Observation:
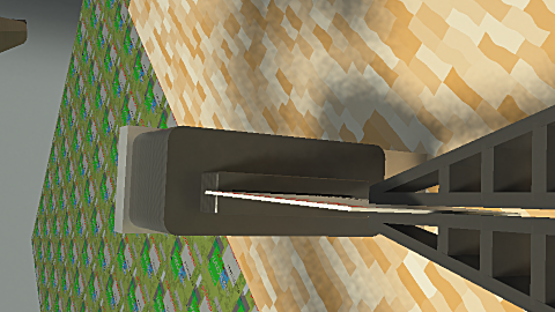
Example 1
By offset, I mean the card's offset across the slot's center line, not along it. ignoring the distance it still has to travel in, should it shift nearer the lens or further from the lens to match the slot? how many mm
further from the lens, 12.1 mm
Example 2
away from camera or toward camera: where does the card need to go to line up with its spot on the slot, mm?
away from camera, 12.1 mm
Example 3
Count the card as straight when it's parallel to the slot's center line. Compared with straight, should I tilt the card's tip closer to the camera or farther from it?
Closer to the camera.
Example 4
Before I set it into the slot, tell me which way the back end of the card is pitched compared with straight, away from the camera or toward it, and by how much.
Toward the camera by 2.4°
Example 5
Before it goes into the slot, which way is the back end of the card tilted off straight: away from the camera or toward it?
The back end is tilted 2.4° toward the camera.
